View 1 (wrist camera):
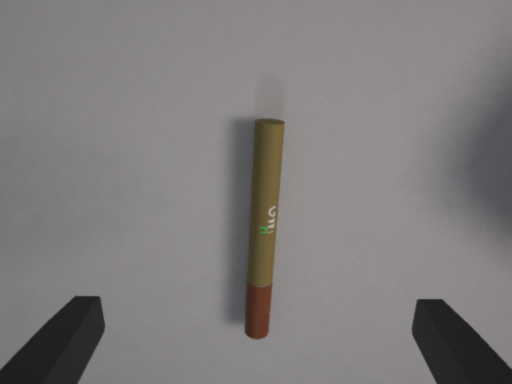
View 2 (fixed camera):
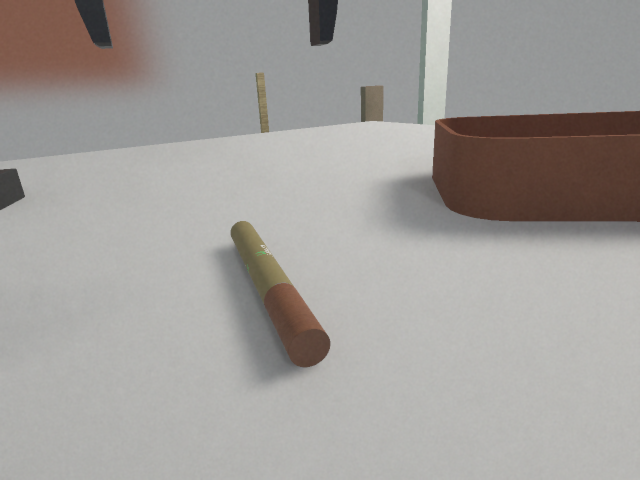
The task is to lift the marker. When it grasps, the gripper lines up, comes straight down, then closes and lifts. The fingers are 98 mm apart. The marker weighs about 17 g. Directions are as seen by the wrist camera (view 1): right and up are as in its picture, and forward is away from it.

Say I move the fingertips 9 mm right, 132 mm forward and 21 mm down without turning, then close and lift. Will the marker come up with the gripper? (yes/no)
yes

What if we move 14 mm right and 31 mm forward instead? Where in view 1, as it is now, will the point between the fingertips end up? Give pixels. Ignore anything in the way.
(292, 289)

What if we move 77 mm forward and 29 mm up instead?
(257, 209)

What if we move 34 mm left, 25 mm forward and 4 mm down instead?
(168, 304)

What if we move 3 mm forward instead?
(258, 310)

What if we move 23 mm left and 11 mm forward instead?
(191, 302)

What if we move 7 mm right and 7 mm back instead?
(280, 320)

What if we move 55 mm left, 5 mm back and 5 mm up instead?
(77, 300)
